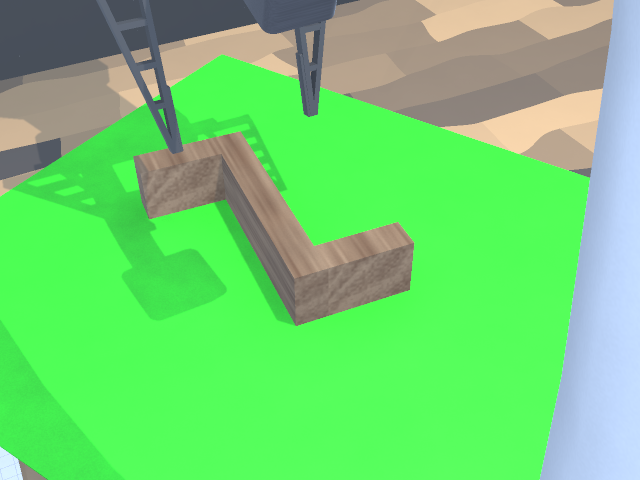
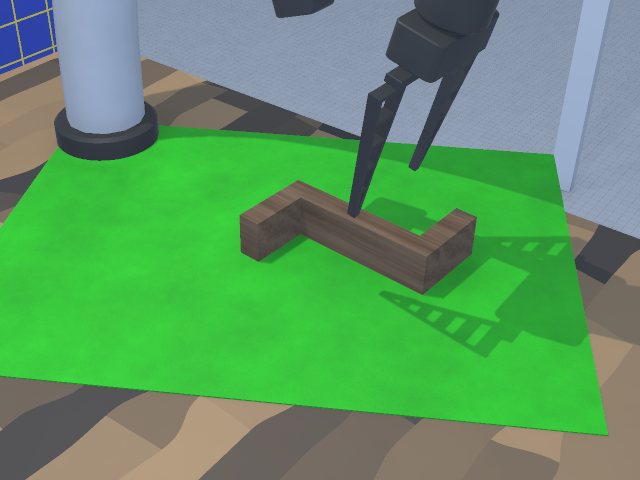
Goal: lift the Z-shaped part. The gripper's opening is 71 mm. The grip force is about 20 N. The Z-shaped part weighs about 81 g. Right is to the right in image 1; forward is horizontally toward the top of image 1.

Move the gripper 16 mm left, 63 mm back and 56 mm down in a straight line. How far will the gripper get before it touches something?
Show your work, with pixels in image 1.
Path of the gripper's tip: (245, 132) to (213, 290)
Height above the table: 63 mm to 7 mm
After 54 mm, a finger hits the Z-shaped part at (283, 199).
Answer: About 54 mm
